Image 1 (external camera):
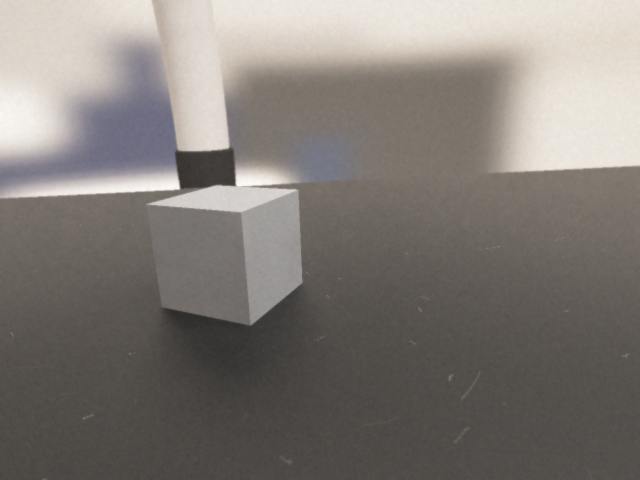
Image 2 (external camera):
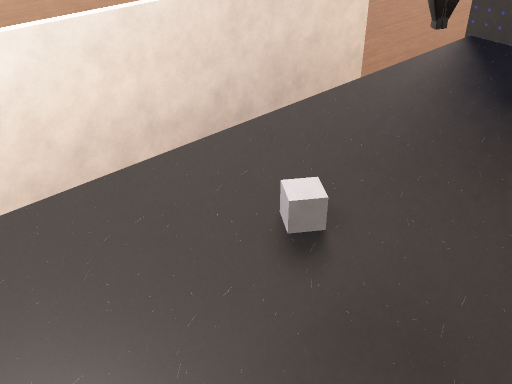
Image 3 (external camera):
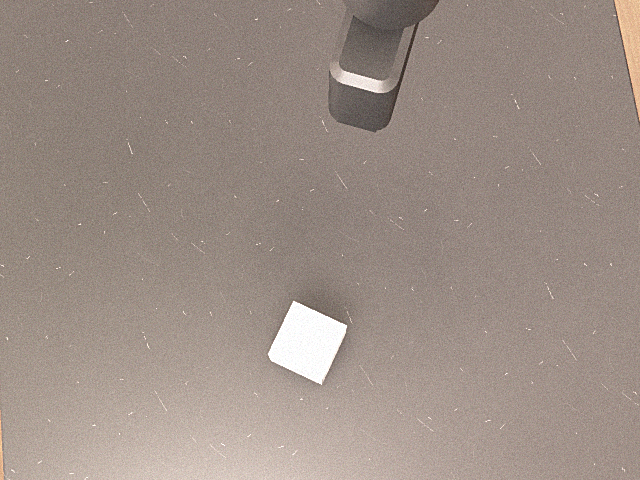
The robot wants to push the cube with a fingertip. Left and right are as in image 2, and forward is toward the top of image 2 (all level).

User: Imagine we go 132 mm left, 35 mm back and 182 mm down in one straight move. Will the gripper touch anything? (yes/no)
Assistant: yes
